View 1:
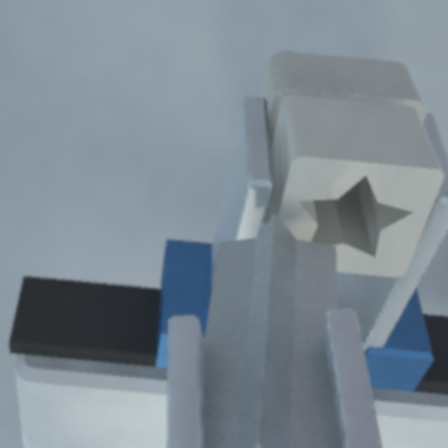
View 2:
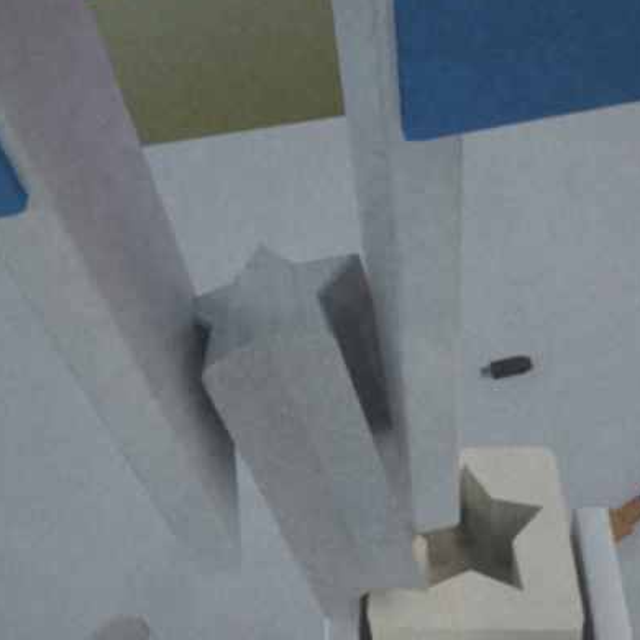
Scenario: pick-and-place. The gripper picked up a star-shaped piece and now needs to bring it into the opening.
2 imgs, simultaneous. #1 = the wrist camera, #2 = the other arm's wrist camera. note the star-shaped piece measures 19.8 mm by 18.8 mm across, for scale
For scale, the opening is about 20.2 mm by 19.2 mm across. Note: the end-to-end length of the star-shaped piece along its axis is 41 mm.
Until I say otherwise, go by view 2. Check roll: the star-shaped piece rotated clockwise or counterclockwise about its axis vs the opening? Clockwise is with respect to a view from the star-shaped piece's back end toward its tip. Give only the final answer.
counterclockwise
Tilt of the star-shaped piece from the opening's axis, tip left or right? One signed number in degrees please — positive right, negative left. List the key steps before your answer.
Tip at [368, 546]
30 mm back along its center line: [297, 378]
If it were straight, that would be at [335, 376]
The difference has a component of 39.3 px left
At about 9.7 px/mm, that's 39.3 / 9.7 = 4.1 mm
Its back end leans asin(4.1 / 30) = 8° that way, so its tip points right
Final answer: 8
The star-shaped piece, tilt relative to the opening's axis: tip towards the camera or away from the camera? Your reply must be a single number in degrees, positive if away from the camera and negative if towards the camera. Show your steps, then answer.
Tip at [368, 546]
30 mm back along its center line: [297, 378]
If it were straight, that would be at [335, 376]
The difference has a component of 4.1 px away from the camera
At about 7.0 px/mm, that's 4.1 / 7.0 = 0.6 mm
Its back end leans asin(0.6 / 30) = 1° that way, so its tip points towards the camera
Final answer: -1
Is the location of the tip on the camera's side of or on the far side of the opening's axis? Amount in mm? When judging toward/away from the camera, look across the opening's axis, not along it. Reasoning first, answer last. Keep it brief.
View 2: tip at [368, 546], opening at [468, 529]
View 1: tip at [277, 256], opening at [351, 220]
Let g be the gap along the axis, d the offset away from view 2's camera, and s the offset to the right in view 2
s ≈ -13.0 mm
In view 2 it looks -1.9 mm out along the axis: 0.55 g + 0.83 d + 0.09 s = -1.9
In view 1 it looks 3.6 mm out along the axis: 0.72 g - 0.67 d + 0.19 s = 3.6
Solving: g = 4.7 mm, d = -4.0 mm
Final answer: camera's side, 4.0 mm
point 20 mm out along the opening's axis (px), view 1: [374, 315]
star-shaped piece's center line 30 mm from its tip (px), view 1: [268, 415]
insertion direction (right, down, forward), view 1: [0.05, -0.55, 0.84]
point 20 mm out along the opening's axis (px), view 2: [462, 427]
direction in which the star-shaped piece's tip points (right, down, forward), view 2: [0.26, 0.80, 0.55]
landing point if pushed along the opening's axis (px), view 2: [372, 567]
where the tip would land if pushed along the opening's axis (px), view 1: [275, 235]
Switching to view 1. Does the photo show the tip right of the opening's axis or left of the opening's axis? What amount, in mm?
left, 13.6 mm
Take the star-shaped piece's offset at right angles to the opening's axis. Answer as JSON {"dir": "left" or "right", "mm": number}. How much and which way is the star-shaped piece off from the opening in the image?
{"dir": "left", "mm": 13.6}
